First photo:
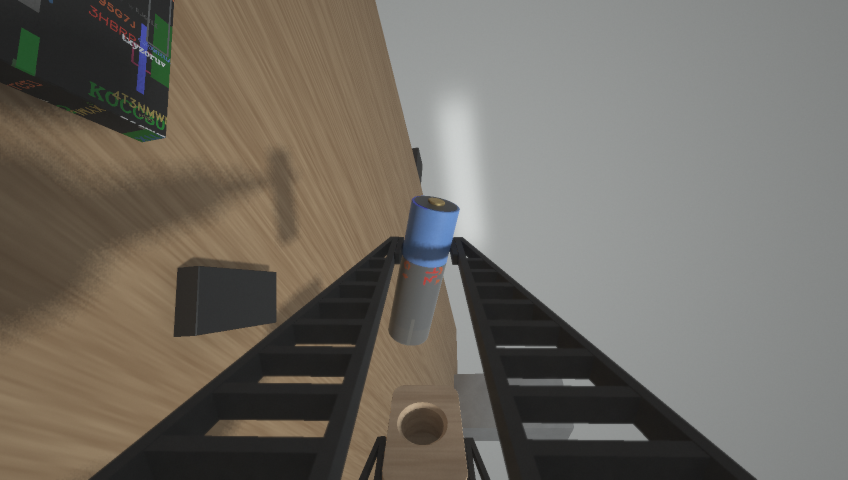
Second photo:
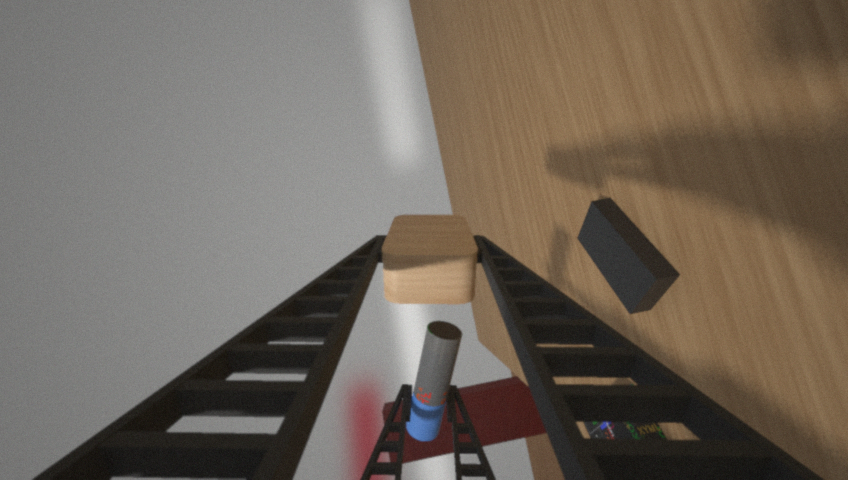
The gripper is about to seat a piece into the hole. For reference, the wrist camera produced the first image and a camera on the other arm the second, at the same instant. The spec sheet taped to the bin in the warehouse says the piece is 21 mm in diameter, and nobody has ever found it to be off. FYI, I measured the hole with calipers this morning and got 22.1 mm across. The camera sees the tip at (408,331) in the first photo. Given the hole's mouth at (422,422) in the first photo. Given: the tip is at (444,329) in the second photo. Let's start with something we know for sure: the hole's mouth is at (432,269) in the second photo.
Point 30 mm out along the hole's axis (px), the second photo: (432,321)
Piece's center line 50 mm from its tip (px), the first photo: (427,245)

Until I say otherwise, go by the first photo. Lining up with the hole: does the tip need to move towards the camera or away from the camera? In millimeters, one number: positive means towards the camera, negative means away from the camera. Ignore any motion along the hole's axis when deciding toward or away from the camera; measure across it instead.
14.4

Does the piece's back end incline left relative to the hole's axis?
No

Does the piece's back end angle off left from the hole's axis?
No
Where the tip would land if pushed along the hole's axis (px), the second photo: (446,258)

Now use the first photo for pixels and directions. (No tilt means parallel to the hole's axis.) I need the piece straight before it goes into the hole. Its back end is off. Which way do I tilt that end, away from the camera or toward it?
Away from the camera.
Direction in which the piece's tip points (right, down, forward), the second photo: [0.19, -0.95, -0.24]
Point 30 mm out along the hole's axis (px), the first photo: (422,374)
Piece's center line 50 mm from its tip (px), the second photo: (428,401)
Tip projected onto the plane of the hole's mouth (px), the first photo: (409,400)
